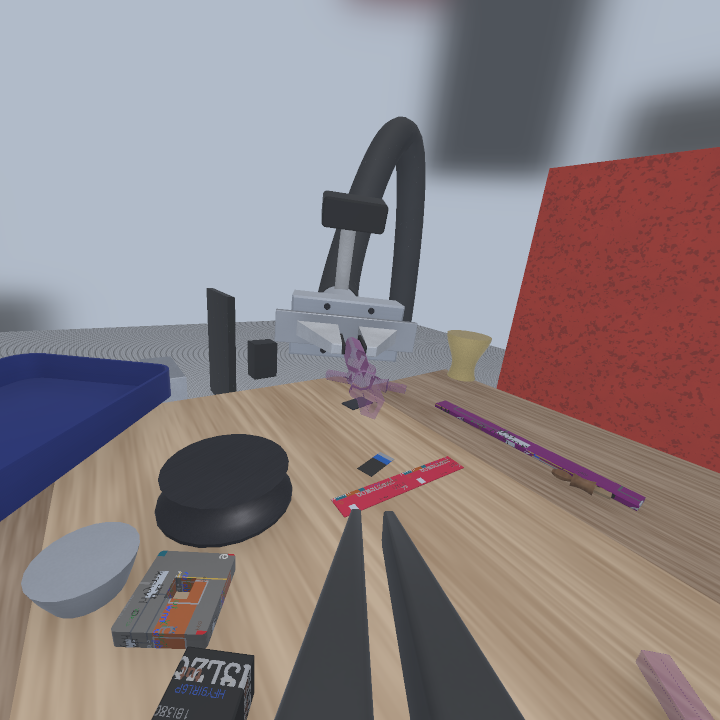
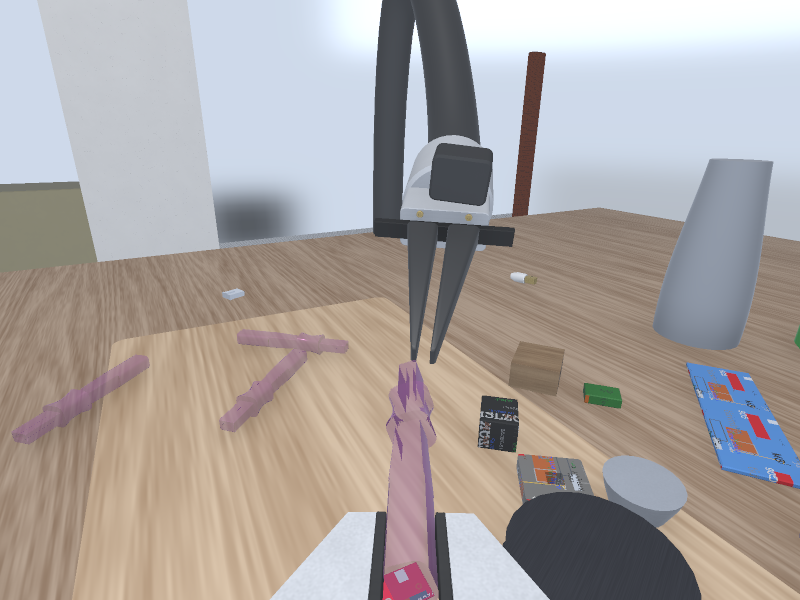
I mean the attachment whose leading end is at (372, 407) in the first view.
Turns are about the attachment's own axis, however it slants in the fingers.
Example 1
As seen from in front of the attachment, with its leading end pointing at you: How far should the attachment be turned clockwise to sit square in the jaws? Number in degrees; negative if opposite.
-19.0
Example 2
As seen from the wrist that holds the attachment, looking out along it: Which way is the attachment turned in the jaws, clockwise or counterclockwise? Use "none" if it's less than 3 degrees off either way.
counterclockwise
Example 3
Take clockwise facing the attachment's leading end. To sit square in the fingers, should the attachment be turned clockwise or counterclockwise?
counterclockwise
